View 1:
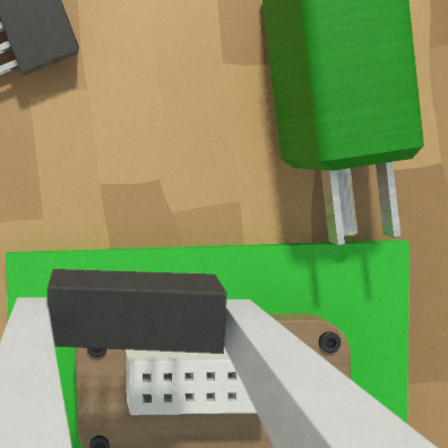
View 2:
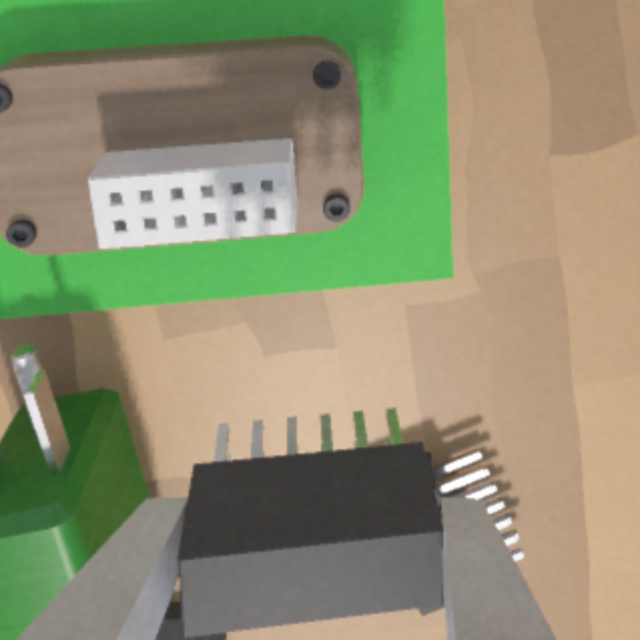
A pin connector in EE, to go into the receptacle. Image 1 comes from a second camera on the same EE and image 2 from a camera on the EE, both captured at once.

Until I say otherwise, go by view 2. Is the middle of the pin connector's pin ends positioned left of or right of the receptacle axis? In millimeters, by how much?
24.6 mm right

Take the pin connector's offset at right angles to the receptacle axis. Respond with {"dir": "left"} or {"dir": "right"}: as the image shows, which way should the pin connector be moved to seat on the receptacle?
{"dir": "left"}

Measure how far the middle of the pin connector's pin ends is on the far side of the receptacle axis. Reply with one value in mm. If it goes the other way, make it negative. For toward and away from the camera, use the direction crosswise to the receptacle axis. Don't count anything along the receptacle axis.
23.8

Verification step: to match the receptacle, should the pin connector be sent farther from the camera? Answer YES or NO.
NO

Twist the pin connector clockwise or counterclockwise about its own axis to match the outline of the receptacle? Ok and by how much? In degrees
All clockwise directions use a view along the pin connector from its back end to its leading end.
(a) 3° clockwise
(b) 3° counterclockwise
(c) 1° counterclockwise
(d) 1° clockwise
b

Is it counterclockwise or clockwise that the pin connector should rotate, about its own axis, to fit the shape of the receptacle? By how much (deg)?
3° counterclockwise

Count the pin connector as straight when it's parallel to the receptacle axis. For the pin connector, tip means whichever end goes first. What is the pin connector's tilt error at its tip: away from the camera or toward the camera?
The tip is off by 4° away from the camera.

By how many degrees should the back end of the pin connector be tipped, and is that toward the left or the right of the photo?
2°, toward the left.

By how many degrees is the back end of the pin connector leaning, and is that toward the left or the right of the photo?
2°, toward the right.
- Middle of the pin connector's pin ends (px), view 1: (130, 286)
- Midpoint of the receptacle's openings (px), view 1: (200, 387)
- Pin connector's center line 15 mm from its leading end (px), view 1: (132, 303)
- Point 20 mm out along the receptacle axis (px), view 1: (216, 415)
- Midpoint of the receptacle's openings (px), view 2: (193, 206)
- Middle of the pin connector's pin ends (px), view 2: (309, 434)
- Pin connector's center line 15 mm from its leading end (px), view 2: (312, 508)
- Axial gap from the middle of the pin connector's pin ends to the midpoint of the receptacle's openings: 22.5 mm
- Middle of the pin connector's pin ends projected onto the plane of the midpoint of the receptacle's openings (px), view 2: (311, 345)
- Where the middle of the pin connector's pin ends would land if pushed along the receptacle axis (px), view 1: (122, 270)

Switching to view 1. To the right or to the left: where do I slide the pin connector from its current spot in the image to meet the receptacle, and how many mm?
To the right, 19.2 mm

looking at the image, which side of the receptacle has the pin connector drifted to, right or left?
left
